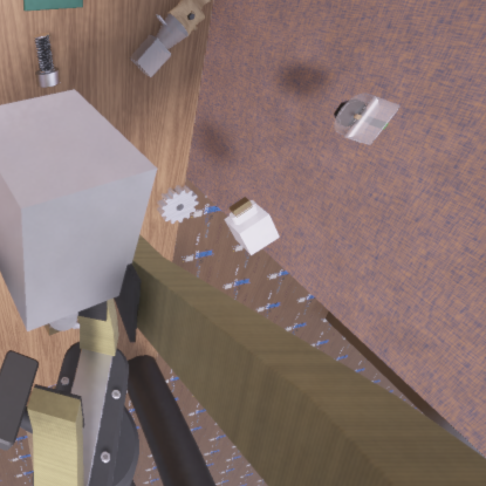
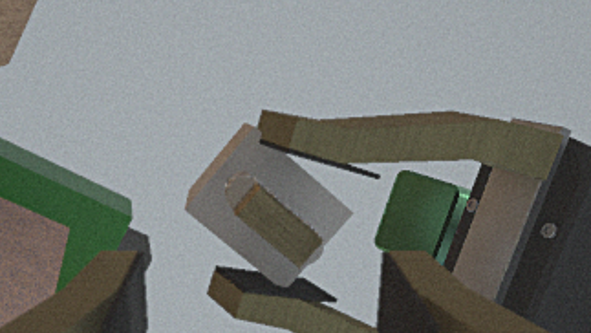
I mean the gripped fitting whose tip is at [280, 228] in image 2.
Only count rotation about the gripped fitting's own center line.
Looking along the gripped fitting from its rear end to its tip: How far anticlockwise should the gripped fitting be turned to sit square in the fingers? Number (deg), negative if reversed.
-24
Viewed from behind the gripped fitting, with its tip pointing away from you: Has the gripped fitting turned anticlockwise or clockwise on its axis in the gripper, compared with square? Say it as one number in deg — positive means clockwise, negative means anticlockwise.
-24
